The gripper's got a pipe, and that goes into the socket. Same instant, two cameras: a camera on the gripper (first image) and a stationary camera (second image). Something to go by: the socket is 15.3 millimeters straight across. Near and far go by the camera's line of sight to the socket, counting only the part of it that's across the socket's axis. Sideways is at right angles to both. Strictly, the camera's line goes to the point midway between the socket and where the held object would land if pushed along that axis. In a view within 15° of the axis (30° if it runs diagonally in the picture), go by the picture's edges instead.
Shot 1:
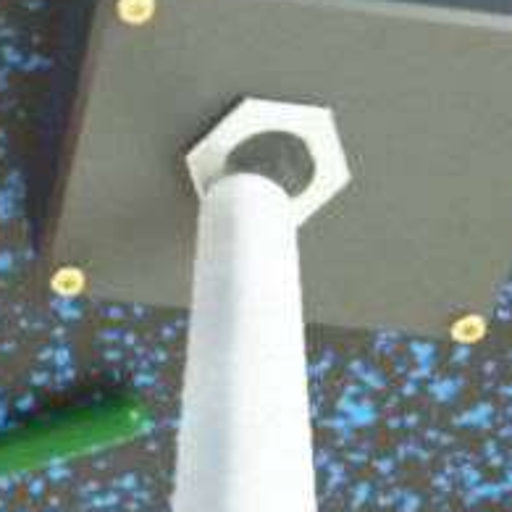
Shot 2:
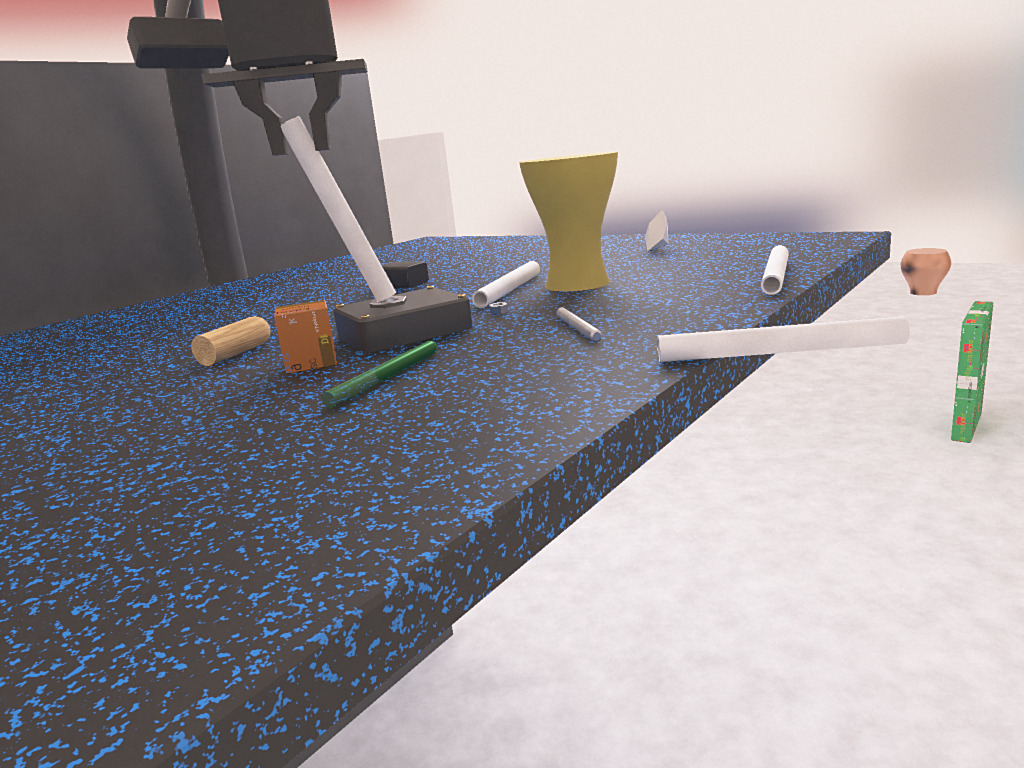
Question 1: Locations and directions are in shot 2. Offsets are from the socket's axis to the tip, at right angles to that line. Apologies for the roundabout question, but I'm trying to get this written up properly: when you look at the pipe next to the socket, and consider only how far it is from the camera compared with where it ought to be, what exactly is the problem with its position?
It's too close to the camera
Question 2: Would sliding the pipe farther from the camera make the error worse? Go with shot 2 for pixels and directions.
No
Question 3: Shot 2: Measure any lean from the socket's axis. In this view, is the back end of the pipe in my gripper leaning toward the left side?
Yes
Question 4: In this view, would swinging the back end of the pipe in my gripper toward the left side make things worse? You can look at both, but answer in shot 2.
Yes
